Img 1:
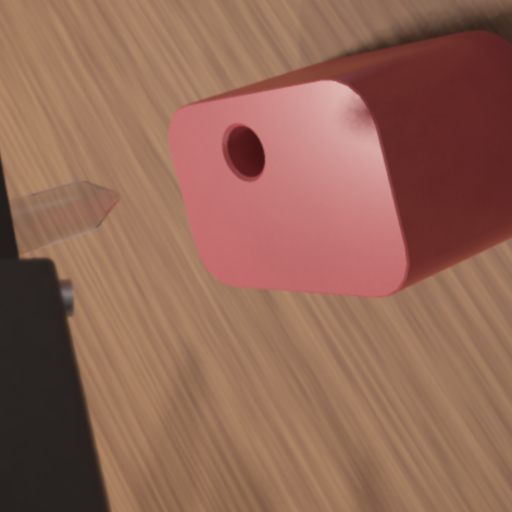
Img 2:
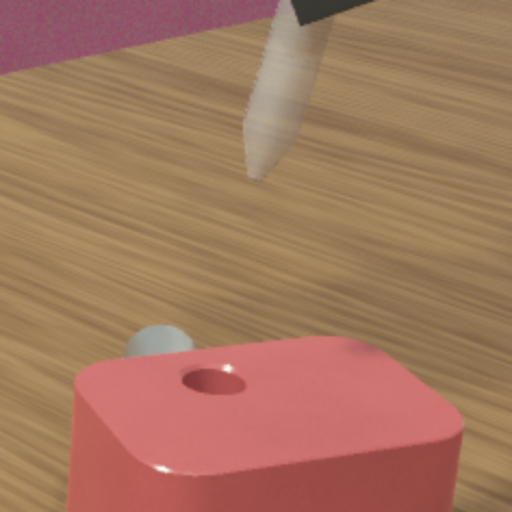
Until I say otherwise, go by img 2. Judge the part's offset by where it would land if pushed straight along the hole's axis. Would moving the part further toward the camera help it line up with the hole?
Yes
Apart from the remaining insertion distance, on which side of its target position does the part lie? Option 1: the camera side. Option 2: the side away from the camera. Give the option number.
2
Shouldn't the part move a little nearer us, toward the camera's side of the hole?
Yes
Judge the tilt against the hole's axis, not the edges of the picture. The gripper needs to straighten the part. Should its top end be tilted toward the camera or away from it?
toward
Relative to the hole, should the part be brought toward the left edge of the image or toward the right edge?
It should be brought toward the left edge.
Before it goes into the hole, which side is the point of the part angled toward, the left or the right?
It's angled toward the left.
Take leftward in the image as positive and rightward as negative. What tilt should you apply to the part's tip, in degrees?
-11°
